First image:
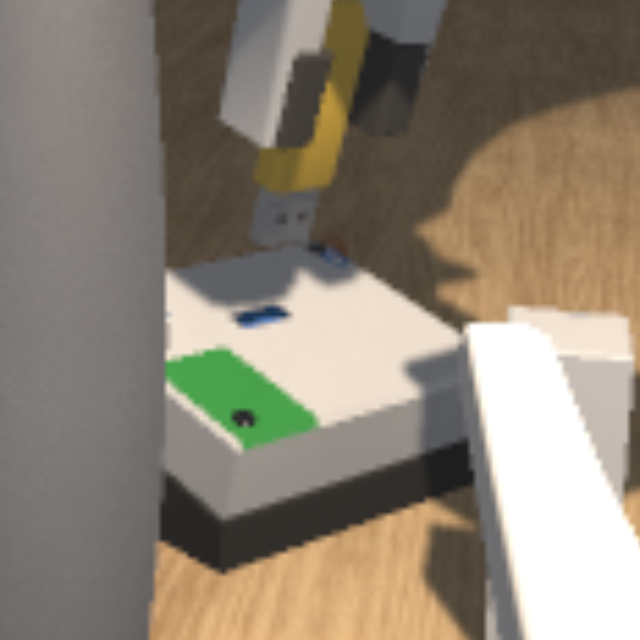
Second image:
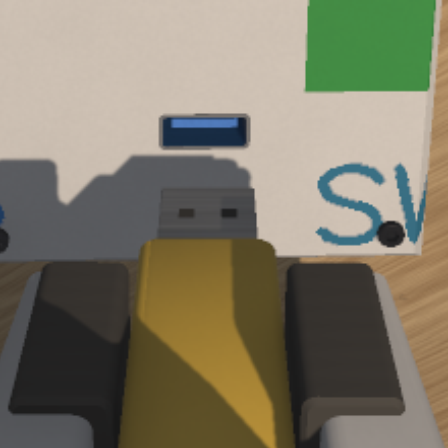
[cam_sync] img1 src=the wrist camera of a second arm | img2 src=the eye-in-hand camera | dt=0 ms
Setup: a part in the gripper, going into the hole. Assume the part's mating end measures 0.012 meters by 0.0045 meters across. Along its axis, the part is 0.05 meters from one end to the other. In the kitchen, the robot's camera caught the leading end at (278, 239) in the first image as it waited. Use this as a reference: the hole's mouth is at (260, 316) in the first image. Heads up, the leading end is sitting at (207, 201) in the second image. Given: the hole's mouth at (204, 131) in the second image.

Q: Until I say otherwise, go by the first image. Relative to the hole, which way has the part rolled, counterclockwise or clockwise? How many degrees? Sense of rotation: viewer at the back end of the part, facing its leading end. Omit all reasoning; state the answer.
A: 0°
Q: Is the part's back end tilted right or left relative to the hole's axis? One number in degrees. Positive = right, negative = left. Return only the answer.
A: 1
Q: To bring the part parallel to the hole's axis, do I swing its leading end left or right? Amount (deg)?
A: Right, 1°
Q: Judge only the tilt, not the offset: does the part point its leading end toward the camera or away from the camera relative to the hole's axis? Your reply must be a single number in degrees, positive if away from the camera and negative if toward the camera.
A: -1
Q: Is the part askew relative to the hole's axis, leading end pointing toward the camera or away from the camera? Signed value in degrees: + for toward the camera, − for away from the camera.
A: 1
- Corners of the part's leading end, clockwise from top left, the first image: (247, 237), (293, 230), (308, 240), (262, 248)
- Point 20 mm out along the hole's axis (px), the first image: (280, 226)
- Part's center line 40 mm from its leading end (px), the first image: (324, 47)
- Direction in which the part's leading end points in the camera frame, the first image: [-0.19, 0.92, 0.35]
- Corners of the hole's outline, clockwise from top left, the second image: (162, 117), (246, 116), (245, 145), (162, 146)
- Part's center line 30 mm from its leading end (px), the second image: (207, 378)
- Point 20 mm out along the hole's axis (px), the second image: (208, 214)
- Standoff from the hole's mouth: 17.3 mm
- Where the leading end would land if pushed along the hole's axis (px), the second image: (204, 131)
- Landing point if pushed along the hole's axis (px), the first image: (261, 316)
